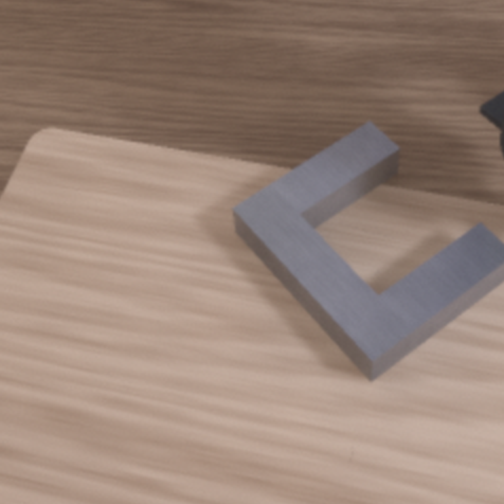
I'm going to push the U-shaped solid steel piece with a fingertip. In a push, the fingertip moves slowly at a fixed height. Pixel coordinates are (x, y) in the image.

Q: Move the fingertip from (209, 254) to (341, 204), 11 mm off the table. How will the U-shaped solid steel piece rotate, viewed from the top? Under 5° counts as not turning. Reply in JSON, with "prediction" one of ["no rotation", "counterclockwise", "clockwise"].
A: {"prediction": "clockwise"}

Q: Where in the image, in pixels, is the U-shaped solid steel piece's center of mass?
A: (357, 251)

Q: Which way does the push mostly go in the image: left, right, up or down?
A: right
